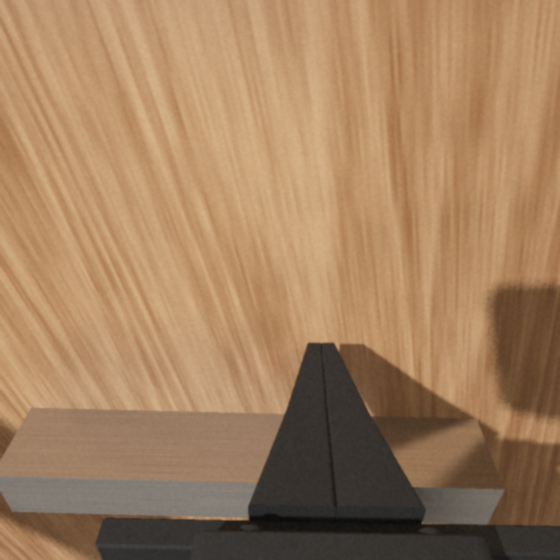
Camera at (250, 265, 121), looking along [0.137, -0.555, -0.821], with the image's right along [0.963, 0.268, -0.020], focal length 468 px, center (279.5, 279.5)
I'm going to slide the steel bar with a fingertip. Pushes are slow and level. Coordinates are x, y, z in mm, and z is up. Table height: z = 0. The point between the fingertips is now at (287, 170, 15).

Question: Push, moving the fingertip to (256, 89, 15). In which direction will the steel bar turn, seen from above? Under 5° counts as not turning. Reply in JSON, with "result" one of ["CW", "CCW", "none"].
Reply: {"result": "CCW"}

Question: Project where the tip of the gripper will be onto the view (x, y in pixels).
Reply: (182, 478)

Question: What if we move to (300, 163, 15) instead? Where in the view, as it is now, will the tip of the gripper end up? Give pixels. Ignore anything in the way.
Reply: (353, 377)
